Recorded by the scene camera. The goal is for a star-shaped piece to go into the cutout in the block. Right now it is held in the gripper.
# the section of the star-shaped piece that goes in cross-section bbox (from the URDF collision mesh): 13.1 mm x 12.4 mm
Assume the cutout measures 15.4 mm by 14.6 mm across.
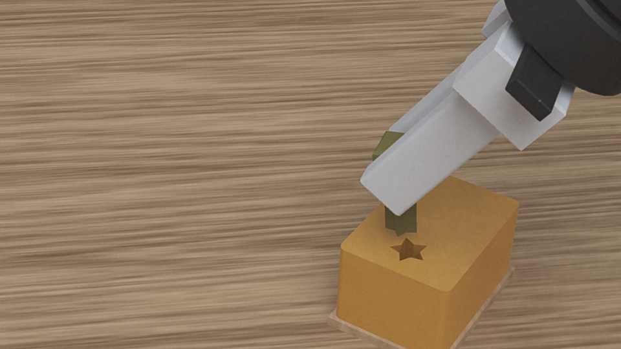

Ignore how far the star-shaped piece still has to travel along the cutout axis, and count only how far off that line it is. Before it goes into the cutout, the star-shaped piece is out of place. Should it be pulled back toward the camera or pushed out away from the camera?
Pulled back
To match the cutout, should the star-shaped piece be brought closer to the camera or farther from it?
Closer
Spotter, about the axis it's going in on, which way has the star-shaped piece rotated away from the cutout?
Counterclockwise
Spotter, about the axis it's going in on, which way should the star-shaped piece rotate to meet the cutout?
Clockwise
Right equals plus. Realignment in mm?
3.6 mm
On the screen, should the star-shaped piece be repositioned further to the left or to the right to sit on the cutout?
It should be repositioned further to the right.
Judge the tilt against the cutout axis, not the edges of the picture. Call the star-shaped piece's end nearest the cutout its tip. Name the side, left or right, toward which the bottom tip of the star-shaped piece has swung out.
right
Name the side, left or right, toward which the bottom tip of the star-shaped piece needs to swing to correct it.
left
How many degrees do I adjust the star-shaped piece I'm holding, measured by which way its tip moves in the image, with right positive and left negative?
-6°
